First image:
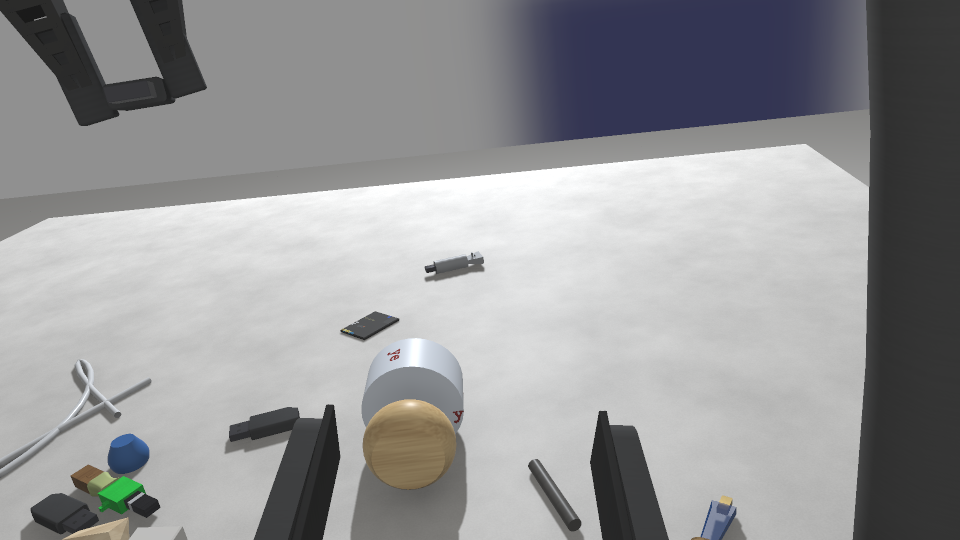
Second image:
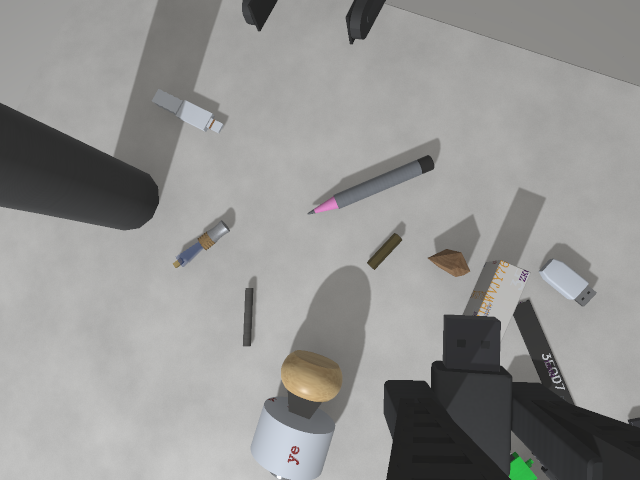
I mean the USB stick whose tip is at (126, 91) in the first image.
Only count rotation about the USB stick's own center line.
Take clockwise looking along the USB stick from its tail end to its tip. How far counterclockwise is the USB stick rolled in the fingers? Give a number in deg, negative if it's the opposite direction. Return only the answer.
+8

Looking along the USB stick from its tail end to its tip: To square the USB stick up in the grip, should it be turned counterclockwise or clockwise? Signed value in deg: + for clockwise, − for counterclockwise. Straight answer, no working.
+8

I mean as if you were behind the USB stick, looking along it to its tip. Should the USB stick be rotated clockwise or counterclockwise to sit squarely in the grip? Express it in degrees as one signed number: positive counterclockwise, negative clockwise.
-8
